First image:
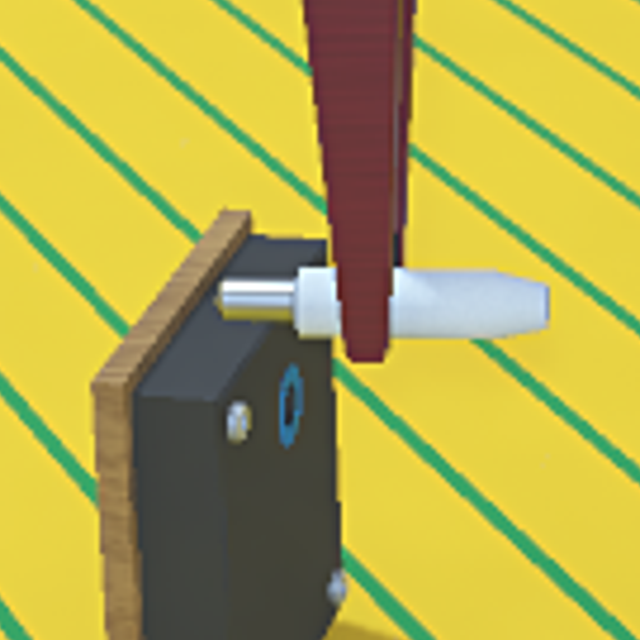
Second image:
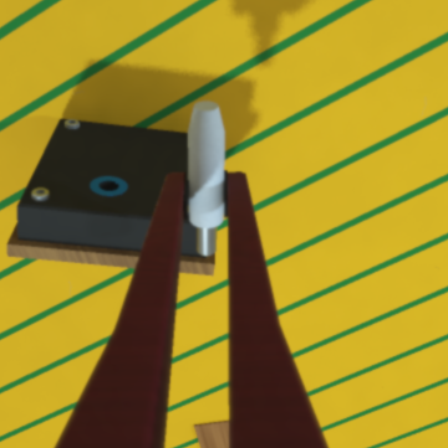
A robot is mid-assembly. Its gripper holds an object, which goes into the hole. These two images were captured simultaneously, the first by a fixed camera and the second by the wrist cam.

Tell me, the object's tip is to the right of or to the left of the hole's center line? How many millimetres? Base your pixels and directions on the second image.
Right, 29.7 mm
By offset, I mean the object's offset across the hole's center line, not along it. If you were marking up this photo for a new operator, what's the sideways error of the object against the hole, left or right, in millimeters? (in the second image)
Right, 29.7 mm
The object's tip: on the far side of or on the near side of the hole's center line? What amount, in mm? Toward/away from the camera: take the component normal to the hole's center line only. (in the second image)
Near side, 30.6 mm
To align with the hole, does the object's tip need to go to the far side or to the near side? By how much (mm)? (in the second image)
Far side, 30.6 mm
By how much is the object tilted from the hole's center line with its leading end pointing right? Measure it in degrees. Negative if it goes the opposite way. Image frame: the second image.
6
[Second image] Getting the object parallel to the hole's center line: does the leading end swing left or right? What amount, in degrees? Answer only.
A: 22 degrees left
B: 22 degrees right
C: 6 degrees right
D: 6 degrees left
D
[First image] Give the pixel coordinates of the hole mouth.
[289, 405]
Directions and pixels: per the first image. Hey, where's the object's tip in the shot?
[219, 299]
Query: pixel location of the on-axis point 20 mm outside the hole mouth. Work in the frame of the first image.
[427, 415]
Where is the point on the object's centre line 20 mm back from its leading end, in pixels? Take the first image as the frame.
[368, 302]
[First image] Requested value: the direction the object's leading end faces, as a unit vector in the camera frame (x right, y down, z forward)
[-0.99, 0.00, 0.14]
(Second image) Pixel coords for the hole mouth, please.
[108, 185]
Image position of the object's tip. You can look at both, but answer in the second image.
[206, 251]
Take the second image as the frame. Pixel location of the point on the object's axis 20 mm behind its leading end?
[206, 189]
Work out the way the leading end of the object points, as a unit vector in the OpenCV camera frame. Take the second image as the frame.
[-0.02, 0.85, 0.52]
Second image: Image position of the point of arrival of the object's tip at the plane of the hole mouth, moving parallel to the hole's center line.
[206, 252]
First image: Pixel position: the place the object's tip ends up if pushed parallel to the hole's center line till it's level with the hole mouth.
[216, 299]
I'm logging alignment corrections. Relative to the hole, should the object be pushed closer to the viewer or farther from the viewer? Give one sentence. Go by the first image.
It should be pushed farther from the viewer.
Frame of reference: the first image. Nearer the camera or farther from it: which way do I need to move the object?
Farther from it.
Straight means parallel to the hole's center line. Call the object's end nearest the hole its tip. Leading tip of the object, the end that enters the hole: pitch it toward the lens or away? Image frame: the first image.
Away
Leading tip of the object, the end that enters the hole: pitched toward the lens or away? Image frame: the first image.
Toward the lens
